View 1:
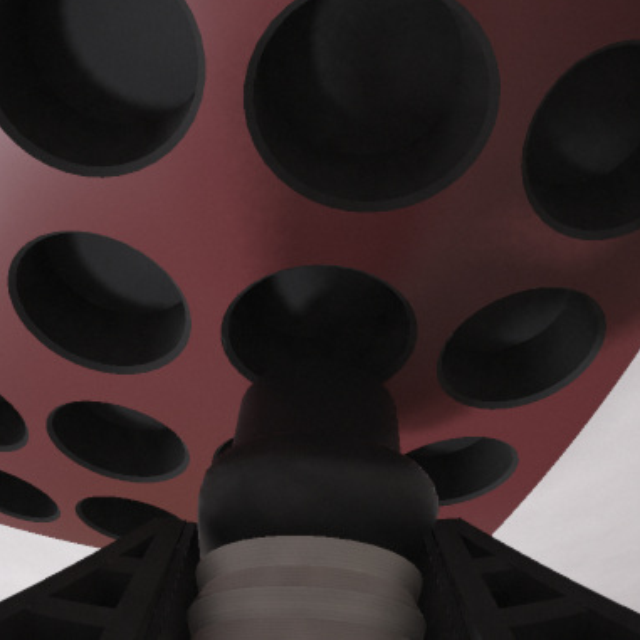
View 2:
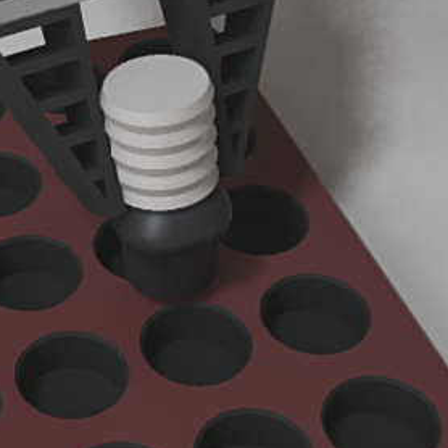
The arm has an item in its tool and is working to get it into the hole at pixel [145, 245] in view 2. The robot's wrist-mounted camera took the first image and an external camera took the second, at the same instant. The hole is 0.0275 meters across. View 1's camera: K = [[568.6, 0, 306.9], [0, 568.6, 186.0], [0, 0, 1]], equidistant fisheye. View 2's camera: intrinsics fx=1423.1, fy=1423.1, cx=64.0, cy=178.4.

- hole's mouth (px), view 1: [319, 340]
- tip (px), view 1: [318, 413]
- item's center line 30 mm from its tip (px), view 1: [309, 575]
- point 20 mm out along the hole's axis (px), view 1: [321, 454]
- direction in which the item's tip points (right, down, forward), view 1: [0.05, -0.41, 0.91]
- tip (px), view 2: [171, 270]
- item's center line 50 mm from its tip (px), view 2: [158, 118]
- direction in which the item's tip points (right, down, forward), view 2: [0.11, 0.80, 0.59]
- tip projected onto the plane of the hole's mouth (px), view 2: [171, 278]
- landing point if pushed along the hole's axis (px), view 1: [318, 399]

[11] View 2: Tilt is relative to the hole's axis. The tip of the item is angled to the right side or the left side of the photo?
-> It is angled to the right side.

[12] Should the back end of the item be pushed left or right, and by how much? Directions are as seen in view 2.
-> Right, 6.2°

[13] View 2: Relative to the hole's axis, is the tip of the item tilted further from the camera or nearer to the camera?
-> nearer

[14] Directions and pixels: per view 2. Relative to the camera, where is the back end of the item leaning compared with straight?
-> Away from the camera

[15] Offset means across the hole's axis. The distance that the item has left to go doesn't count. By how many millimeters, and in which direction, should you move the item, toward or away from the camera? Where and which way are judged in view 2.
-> 12.4 mm away from the camera

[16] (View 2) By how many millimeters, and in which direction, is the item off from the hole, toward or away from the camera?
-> 12.4 mm toward the camera

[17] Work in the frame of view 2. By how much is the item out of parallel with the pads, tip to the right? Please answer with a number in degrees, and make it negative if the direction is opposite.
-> +3.0
